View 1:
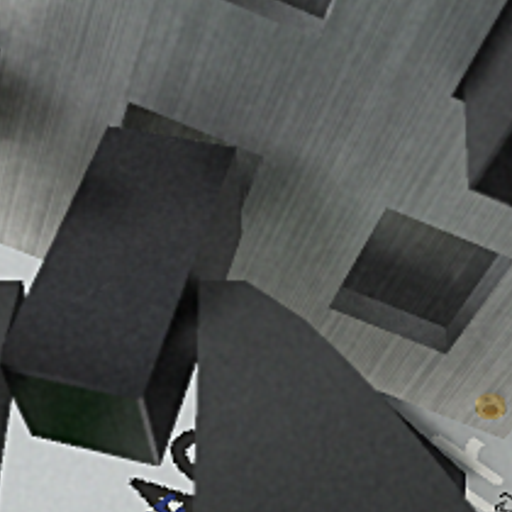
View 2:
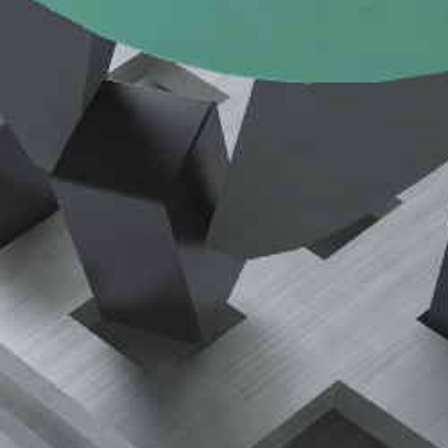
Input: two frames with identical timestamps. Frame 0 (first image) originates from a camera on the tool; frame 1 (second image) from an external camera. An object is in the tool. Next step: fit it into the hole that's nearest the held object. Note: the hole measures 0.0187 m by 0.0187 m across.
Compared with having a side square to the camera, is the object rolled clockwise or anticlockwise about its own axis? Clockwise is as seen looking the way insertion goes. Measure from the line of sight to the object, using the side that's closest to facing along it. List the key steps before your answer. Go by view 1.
Across its leading end, its midline runs from (118, 169) to (240, 191)
Square to the camera, that would run from (119, 154) to (237, 205)
So it's rolled about 20° anticlockwise
Final answer: anticlockwise
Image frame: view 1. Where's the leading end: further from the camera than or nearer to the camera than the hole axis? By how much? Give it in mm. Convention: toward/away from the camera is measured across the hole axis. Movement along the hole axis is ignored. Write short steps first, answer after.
View 1: leading end at (178, 180), hole at (175, 187)
View 2: leading end at (176, 288), hole at (157, 315)
Let g be the gap along the axis, d the offset away from view 1's camera, and s the offset to the right in view 1
s ≈ 0.1 mm
In view 1 it looks -1.0 mm out along the axis: 0.56 g + 0.83 d = -1.0
In view 2 it looks 4.2 mm out along the axis: 0.7 g - 0.55 d - 0.46 s = 4.2
Solving: g = 3.3 mm, d = -3.5 mm
Final answer: nearer, 3.5 mm
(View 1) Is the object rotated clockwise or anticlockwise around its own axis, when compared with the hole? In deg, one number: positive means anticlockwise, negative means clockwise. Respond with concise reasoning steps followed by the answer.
Across its leading end, its midline runs from (118, 169) to (240, 191)
Matched to the hole, that would run from (119, 155) to (237, 204)
So it's rolled about 19° anticlockwise
Final answer: 19
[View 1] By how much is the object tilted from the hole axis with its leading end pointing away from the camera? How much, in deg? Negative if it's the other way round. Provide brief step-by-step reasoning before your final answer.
Leading end at (178, 180)
30 mm back along its center line: (98, 374)
If it were straight, that would be at (121, 327)
The difference has a component of 61.9 px further from the camera
At about 6.53 px/mm, that's 61.9 / 6.53 = 9.5 mm
Its back end leans asin(9.5 / 30) = 18° that way, so its leading end points nearer to the camera
Final answer: -18
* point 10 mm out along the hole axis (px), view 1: (158, 228)
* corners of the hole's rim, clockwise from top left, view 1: (128, 101), (265, 157), (216, 263), (92, 214)
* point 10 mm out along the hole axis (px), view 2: (162, 266)
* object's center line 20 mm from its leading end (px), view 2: (152, 209)
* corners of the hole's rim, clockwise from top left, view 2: (67, 314), (155, 253), (248, 317), (159, 382)
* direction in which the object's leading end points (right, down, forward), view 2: [0.29, 0.42, 0.86]
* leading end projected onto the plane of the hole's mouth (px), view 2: (174, 304)
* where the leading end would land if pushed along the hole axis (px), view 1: (183, 166)
